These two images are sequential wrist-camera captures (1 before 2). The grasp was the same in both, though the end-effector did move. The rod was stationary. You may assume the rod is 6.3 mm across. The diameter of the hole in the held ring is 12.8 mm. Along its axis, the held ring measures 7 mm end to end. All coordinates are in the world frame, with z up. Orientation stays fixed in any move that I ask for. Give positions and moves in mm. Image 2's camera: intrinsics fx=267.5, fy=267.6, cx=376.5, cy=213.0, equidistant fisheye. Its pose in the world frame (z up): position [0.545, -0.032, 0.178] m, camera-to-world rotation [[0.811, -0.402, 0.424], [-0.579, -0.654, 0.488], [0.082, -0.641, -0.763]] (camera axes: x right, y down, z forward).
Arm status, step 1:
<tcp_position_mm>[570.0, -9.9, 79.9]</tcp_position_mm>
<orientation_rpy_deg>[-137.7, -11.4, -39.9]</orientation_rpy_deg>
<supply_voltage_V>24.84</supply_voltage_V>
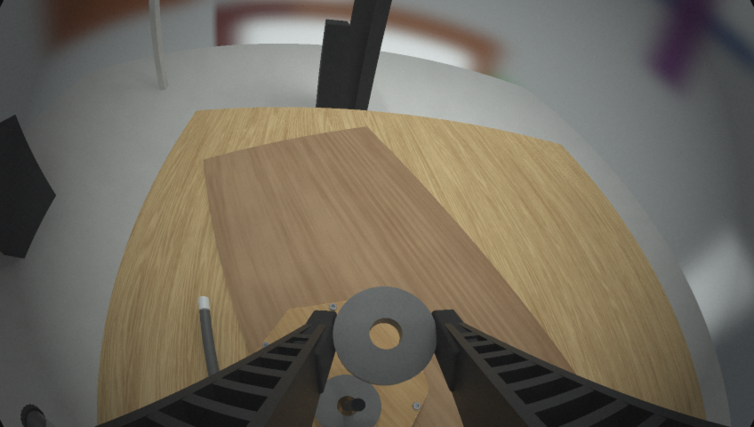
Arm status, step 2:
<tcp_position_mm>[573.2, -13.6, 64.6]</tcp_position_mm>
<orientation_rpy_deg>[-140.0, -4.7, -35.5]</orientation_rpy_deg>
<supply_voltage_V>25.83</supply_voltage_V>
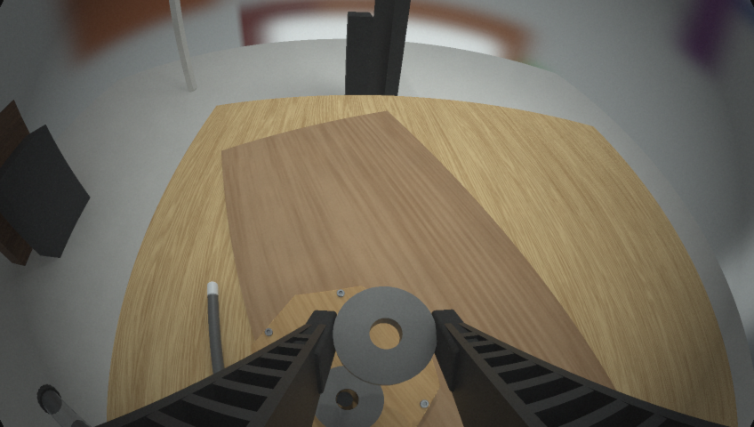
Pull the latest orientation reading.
[-140.0, -4.7, -35.5]
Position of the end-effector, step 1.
[570.0, -9.9, 79.9]
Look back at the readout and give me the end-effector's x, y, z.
[573.2, -13.6, 64.6]
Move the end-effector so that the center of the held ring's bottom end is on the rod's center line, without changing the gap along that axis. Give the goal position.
[545.8, -26.0, 64.6]
